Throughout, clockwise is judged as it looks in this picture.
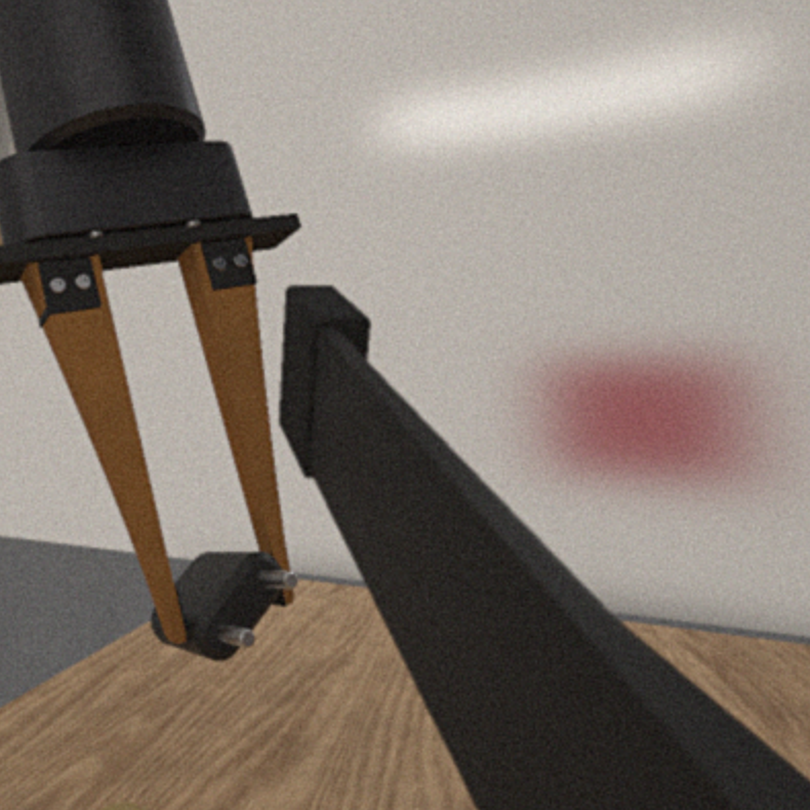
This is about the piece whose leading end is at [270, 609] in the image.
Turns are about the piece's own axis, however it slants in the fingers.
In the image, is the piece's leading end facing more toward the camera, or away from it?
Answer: Toward
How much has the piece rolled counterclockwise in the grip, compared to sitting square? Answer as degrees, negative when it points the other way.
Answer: 31
